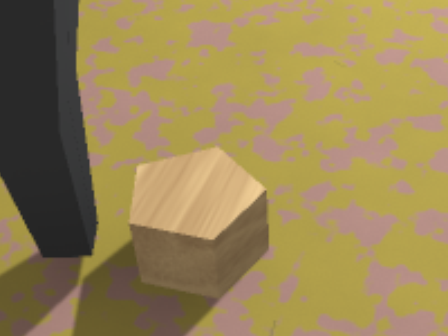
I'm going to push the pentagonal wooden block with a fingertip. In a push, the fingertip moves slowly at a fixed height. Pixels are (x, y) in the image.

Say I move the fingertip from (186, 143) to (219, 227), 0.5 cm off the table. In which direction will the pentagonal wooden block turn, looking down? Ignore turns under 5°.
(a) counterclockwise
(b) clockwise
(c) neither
b
